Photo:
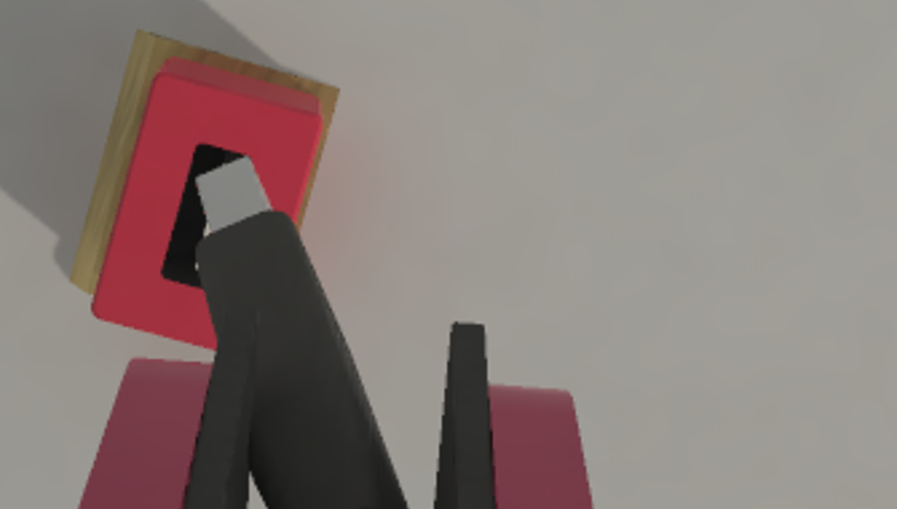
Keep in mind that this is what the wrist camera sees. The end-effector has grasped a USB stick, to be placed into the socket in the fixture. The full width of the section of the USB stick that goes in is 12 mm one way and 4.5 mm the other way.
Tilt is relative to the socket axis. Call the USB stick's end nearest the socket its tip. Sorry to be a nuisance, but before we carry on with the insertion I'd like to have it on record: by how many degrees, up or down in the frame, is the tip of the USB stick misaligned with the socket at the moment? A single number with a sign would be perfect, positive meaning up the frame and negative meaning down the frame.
+18°
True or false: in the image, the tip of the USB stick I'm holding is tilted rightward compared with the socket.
False
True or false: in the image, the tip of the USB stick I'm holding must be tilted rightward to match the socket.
True
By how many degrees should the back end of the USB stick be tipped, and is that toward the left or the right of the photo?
10°, toward the left.
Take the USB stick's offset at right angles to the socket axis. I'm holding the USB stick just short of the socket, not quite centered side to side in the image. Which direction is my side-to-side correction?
Leftward.
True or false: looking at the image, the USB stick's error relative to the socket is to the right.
True
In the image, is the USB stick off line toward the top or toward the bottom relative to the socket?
Toward the top
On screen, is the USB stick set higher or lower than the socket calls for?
higher
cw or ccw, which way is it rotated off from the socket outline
ccw
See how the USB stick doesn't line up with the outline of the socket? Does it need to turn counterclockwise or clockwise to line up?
clockwise
